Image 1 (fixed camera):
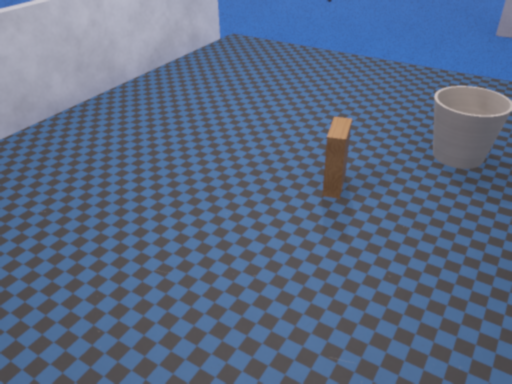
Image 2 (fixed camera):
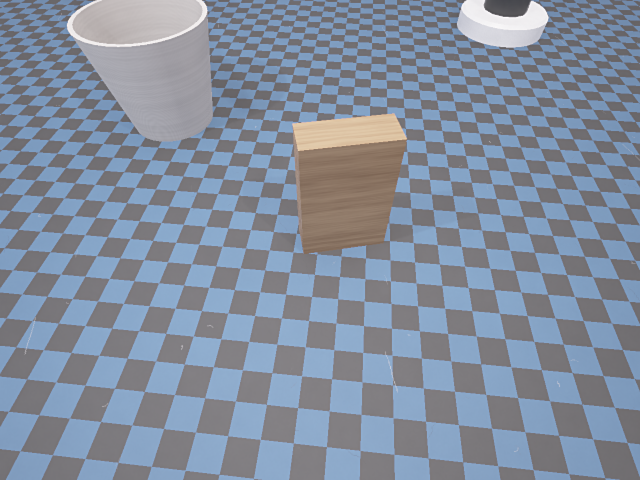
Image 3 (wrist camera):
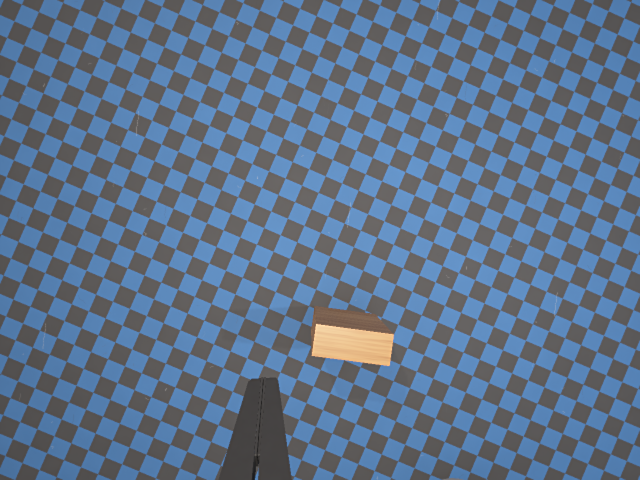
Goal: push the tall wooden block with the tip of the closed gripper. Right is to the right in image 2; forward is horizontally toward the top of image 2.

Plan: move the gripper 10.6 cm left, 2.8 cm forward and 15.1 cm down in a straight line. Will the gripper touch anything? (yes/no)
no
